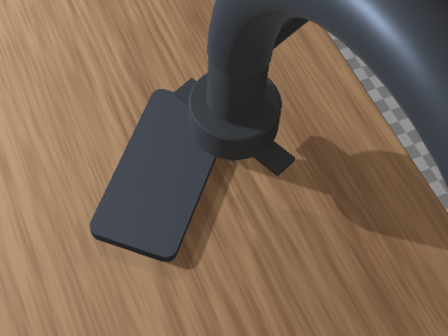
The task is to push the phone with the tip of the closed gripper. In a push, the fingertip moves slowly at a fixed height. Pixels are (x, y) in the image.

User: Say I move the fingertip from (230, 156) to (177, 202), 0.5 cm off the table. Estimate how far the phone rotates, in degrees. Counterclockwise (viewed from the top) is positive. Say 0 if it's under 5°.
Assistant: -11
